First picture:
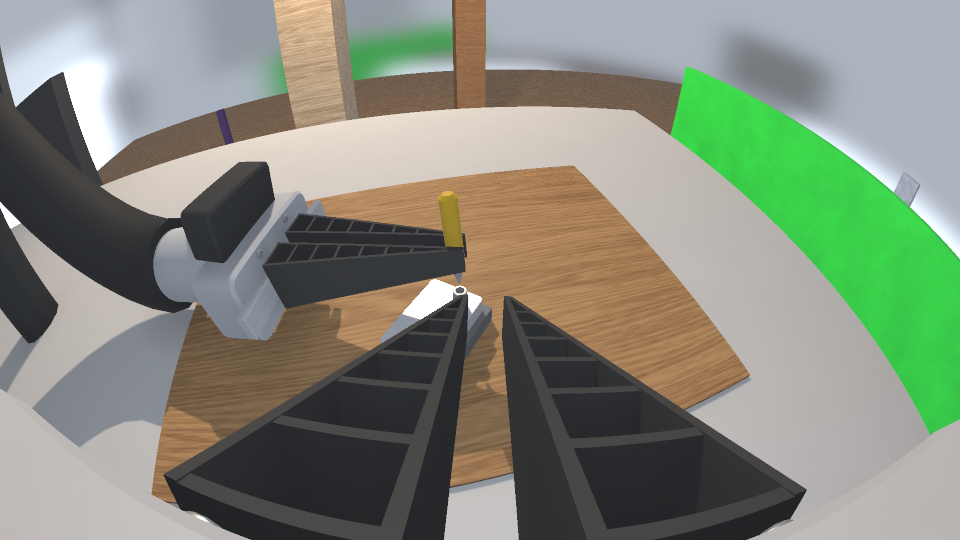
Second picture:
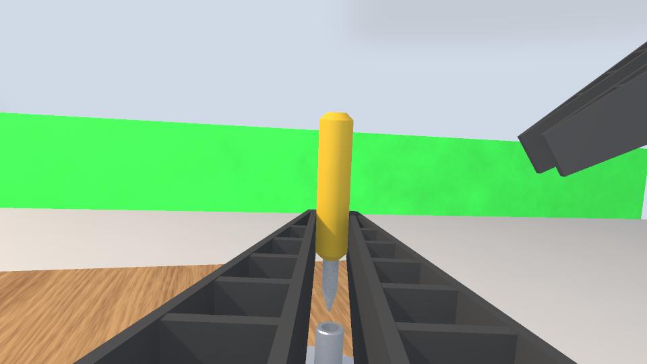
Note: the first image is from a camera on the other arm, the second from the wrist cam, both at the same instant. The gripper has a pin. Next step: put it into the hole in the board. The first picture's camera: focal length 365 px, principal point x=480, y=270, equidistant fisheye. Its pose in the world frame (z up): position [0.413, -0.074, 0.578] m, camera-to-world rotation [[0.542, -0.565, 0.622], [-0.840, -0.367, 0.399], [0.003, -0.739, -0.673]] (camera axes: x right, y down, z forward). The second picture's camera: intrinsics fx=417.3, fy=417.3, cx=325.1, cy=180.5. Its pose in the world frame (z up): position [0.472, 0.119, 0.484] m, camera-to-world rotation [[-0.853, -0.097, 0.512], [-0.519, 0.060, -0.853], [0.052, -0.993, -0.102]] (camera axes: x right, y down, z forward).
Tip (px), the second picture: x=328, y=311
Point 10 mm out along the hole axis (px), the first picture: x=459, y=277
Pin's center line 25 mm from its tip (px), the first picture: x=454, y=248
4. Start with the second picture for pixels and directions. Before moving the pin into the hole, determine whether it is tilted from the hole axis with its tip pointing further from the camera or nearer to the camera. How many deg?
4° further
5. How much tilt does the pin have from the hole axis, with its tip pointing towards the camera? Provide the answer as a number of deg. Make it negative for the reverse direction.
-4
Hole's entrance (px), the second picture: x=330, y=327
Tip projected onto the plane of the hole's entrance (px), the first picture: x=459, y=289
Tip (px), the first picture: x=459, y=283
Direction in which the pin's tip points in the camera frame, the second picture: [-0.04, 0.98, 0.17]
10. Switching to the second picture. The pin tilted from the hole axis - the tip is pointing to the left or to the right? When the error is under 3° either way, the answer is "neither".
neither
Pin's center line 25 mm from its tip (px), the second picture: x=332, y=229
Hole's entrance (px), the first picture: x=459, y=290
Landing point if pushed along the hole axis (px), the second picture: x=328, y=327
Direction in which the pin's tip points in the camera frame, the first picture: [0.07, 0.75, 0.66]
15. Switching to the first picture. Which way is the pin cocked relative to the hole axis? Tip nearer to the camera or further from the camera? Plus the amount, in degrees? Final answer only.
1° nearer
